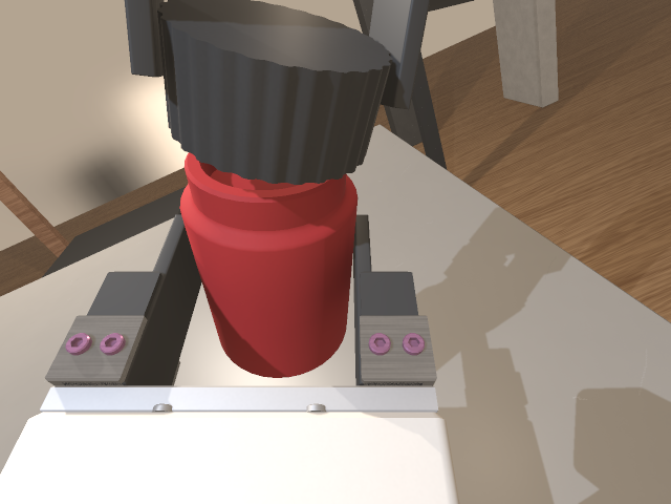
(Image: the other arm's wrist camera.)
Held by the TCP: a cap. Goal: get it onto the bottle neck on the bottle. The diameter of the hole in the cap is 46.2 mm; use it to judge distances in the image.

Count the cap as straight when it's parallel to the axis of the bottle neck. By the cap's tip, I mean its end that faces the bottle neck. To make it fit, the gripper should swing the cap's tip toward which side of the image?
Right
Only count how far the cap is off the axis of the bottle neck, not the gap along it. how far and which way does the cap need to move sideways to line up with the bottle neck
2.1 mm left
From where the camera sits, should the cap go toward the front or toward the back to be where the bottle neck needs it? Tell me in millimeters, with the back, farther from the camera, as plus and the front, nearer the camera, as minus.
+3.3 mm
